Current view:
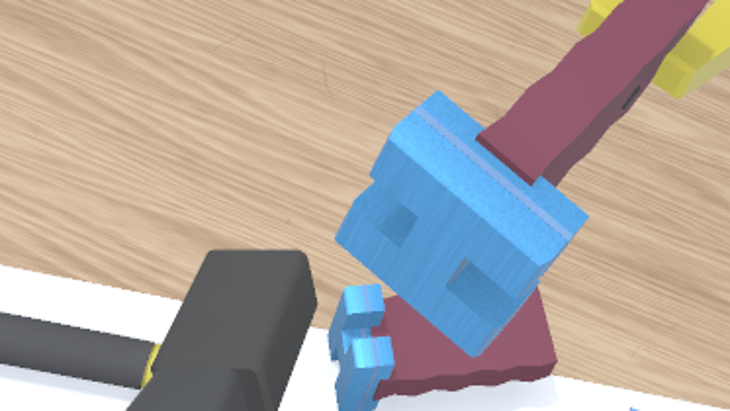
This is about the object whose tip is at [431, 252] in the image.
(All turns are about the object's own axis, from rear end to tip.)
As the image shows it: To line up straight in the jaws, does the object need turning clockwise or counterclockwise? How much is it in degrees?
6 degrees counterclockwise
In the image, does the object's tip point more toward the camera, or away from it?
Toward
